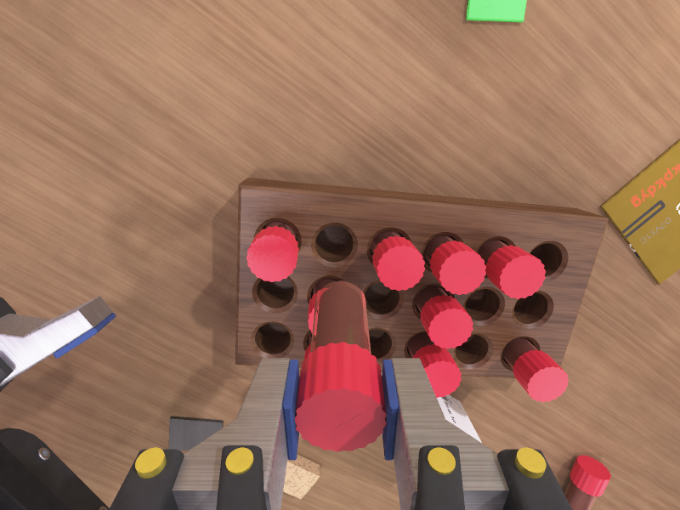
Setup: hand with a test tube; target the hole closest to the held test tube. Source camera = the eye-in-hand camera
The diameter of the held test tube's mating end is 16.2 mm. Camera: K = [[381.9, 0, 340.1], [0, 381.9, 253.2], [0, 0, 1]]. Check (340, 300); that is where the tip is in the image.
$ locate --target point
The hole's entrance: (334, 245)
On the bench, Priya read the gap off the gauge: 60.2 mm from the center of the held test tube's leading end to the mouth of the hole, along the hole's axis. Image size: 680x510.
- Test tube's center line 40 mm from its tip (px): (340, 399)
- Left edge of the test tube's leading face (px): (318, 303)
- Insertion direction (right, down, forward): [-0.06, -0.31, 0.95]
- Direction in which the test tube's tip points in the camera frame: [0.00, -0.47, 0.88]
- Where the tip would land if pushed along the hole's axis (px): (332, 246)
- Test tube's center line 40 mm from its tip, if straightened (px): (351, 376)

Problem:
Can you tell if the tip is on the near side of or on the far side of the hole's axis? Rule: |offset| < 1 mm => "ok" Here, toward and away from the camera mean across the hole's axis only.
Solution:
ok

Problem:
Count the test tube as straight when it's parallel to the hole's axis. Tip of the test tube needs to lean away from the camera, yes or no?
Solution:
Yes

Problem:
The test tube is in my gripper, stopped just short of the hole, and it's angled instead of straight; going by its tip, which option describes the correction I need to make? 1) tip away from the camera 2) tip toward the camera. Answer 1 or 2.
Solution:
1

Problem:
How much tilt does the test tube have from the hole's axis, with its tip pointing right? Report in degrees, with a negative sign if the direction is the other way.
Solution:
+5
